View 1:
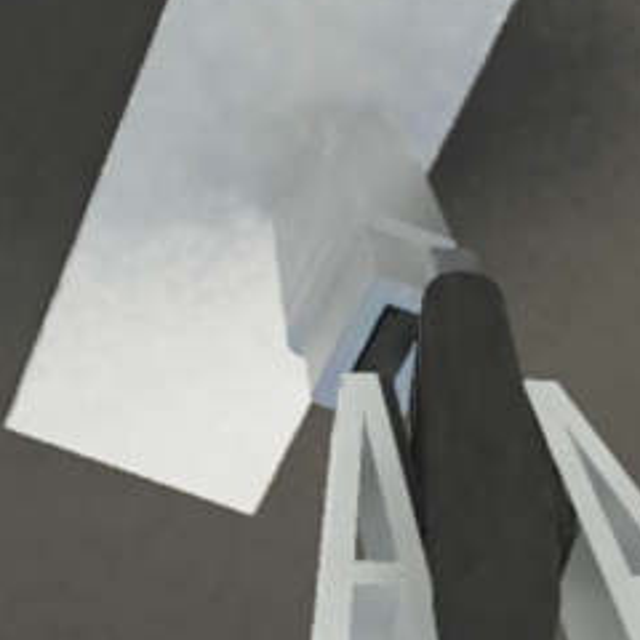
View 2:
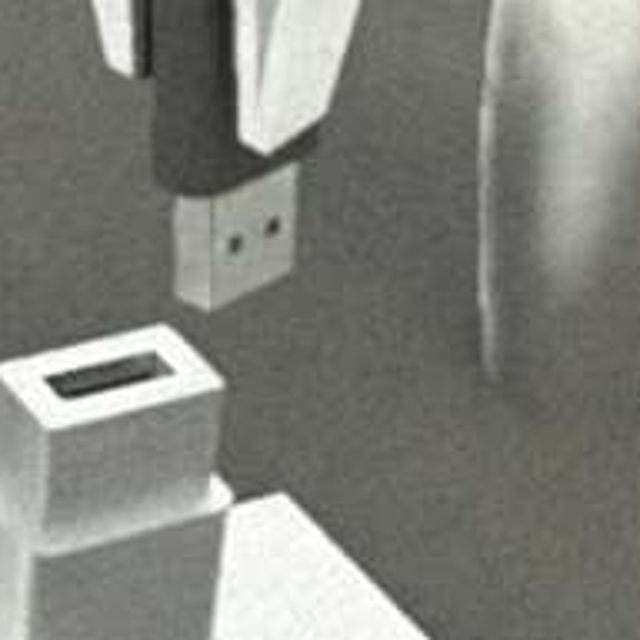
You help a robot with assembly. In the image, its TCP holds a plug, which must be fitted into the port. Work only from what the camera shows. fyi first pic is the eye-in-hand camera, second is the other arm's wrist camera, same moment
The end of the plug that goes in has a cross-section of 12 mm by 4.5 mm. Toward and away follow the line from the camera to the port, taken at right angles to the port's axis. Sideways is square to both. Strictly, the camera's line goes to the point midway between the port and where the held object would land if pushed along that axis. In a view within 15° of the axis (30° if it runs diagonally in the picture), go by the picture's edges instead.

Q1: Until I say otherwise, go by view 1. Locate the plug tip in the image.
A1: (445, 297)

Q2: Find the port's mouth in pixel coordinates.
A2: (384, 353)

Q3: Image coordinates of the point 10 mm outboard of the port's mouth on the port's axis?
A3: (396, 402)

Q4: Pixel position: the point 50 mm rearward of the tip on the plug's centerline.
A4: (494, 632)

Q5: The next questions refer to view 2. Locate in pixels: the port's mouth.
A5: (109, 376)

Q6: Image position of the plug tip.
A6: (234, 284)

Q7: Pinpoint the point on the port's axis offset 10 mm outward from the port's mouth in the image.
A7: (117, 284)

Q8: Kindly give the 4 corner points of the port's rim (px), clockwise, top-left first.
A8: (35, 376), (154, 347), (182, 375), (62, 405)

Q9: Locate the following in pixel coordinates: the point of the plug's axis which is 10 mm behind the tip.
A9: (236, 185)

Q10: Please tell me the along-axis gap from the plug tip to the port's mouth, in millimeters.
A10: 7.2 mm

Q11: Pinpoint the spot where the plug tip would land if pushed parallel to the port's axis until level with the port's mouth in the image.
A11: (226, 349)

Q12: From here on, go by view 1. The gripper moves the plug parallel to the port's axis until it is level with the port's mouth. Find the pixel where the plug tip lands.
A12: (433, 266)

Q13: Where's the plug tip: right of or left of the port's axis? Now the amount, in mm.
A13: right, 8.2 mm

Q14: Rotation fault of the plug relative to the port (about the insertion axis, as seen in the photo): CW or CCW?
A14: CCW

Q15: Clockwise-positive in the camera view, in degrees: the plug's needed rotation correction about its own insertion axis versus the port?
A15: 18°

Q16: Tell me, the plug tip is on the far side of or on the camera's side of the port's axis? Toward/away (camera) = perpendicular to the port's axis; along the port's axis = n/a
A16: camera's side

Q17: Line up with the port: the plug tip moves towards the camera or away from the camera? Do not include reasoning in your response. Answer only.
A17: away

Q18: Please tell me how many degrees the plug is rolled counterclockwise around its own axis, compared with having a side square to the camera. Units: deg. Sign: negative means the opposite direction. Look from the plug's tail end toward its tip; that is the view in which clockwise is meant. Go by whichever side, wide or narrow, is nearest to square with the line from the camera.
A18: -14

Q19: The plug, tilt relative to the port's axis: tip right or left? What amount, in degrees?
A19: right, 6°

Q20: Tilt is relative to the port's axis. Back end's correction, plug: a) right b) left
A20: a

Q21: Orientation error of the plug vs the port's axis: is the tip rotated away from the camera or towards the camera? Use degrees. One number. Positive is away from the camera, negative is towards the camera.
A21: 4

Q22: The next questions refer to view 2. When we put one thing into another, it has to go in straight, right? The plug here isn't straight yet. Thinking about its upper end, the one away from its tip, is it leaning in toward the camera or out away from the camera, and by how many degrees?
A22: Out away from the camera, 5 degrees.

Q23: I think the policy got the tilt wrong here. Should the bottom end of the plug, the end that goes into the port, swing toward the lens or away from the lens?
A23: away
